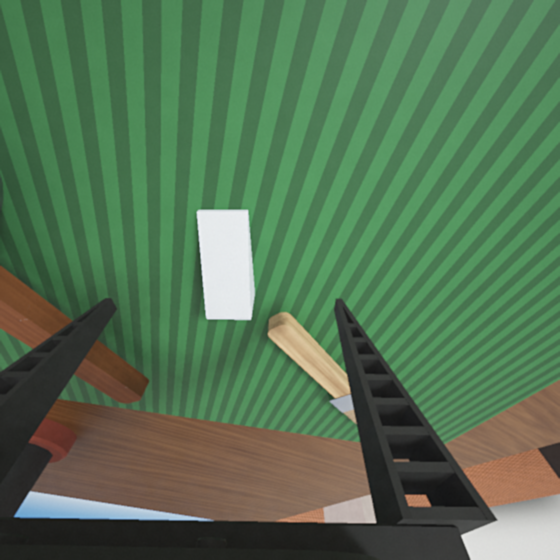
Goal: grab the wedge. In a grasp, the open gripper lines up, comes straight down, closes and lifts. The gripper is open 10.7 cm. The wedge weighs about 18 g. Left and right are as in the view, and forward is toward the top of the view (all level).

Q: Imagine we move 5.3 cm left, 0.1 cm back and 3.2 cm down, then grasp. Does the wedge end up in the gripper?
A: No

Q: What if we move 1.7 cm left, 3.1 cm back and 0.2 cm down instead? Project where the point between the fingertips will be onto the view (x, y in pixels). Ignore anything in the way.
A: (202, 342)

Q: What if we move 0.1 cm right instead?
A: (226, 303)
